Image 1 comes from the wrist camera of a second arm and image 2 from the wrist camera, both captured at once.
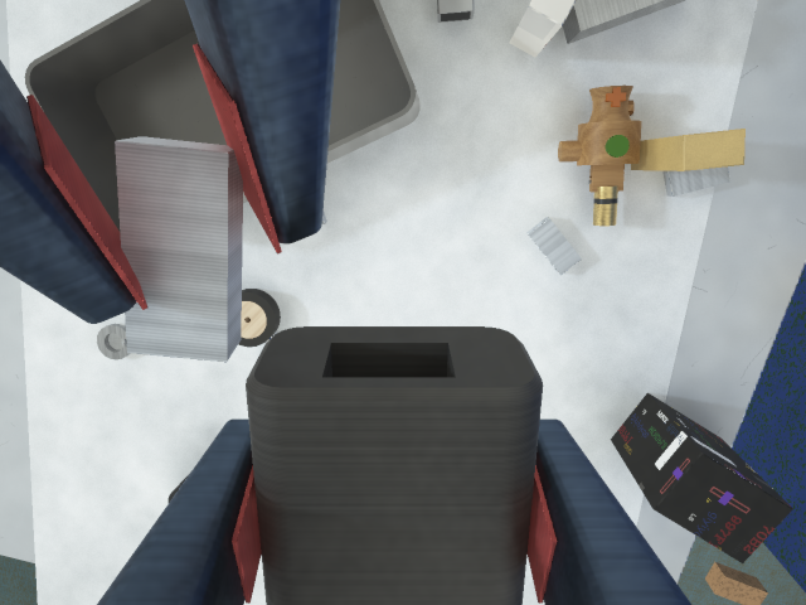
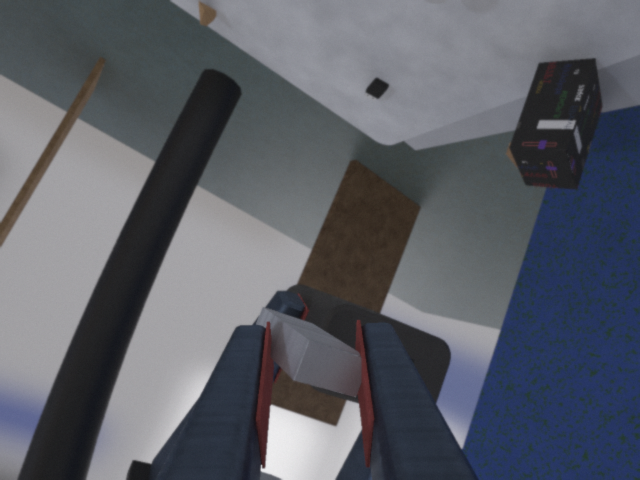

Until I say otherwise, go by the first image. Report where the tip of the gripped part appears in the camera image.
[186, 346]

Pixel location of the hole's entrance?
[389, 358]

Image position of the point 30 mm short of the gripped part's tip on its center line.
[182, 160]

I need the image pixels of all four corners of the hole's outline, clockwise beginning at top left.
[331, 342], [448, 342], [455, 377], [322, 377]

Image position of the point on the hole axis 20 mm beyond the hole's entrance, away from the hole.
[388, 236]

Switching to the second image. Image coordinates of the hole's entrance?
[379, 371]

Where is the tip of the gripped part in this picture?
[282, 329]

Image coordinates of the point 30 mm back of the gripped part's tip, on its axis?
[328, 365]

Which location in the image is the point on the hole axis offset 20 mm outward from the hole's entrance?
[414, 395]

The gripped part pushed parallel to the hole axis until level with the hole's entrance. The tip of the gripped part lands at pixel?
[281, 329]

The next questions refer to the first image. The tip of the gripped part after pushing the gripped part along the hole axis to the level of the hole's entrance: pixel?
[187, 352]

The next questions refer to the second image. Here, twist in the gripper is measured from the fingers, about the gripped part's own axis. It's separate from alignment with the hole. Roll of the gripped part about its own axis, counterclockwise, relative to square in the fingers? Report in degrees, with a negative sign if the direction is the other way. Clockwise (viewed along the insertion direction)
-24

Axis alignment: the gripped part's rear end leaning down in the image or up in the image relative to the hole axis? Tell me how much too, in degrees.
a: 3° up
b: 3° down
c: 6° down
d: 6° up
b

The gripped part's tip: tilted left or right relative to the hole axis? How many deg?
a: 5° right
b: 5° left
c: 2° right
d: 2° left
b

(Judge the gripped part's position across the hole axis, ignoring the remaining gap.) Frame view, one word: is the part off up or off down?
up

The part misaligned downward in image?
No

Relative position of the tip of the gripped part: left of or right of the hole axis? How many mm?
Left, 30 mm

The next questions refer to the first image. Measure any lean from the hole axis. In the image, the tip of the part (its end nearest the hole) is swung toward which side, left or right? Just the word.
left

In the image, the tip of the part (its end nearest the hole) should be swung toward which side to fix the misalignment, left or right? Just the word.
right

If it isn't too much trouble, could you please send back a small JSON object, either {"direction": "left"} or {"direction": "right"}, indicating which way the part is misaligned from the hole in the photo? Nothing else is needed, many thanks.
{"direction": "left"}

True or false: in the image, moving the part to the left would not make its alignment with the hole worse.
False
